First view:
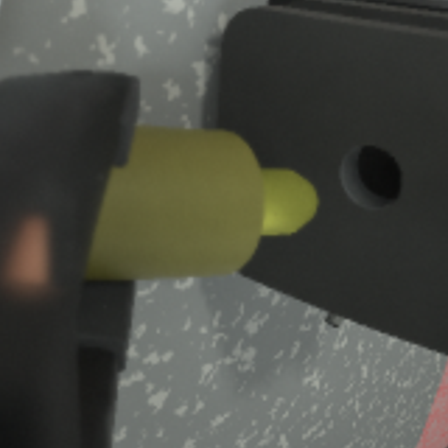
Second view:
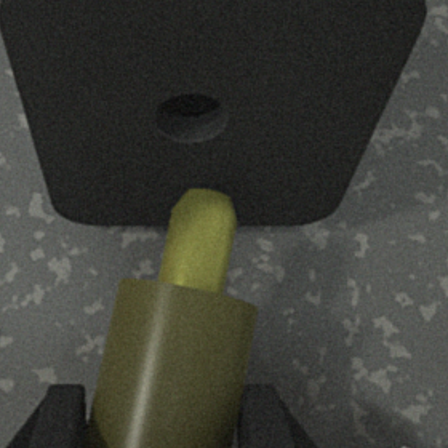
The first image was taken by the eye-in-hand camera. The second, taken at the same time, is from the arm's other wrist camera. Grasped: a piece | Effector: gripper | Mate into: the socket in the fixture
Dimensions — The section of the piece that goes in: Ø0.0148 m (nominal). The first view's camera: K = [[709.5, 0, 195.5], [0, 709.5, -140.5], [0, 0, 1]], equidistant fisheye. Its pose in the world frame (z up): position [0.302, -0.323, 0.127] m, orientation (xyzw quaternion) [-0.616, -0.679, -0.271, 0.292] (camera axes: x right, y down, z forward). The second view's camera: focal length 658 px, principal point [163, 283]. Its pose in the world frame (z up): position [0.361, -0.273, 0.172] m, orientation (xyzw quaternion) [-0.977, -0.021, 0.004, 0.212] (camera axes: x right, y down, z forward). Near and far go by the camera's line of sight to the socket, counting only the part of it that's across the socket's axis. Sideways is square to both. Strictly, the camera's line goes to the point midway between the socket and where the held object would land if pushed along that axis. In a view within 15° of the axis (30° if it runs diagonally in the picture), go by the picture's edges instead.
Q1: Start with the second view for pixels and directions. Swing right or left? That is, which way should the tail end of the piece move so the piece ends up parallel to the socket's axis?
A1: Right

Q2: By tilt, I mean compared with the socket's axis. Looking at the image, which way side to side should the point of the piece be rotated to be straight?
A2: Left

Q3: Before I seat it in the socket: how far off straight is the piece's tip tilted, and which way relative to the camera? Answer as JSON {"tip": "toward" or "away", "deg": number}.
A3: {"tip": "toward", "deg": 16.7}

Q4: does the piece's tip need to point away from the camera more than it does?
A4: yes

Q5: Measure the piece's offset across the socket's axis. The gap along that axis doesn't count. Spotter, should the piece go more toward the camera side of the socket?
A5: Yes

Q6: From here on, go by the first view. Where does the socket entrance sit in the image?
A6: [370, 177]

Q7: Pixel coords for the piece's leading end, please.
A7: [302, 201]

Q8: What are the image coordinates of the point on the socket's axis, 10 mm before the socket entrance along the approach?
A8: [348, 190]

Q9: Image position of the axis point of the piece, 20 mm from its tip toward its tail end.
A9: [230, 203]

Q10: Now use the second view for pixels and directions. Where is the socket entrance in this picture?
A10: [190, 119]

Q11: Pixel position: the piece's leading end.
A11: [208, 195]

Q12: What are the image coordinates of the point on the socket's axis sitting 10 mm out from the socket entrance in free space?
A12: [191, 157]

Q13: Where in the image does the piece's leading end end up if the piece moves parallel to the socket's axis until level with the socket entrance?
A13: [207, 146]

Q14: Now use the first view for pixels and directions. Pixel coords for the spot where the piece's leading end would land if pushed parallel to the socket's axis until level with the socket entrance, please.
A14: [334, 183]

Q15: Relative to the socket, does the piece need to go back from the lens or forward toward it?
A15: Forward toward the lens, 10 mm.

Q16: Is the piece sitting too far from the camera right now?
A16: Yes

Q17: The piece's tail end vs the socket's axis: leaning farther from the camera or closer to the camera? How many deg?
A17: 5.0° farther

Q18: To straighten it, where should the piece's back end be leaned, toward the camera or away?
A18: It should be leaned toward the camera.
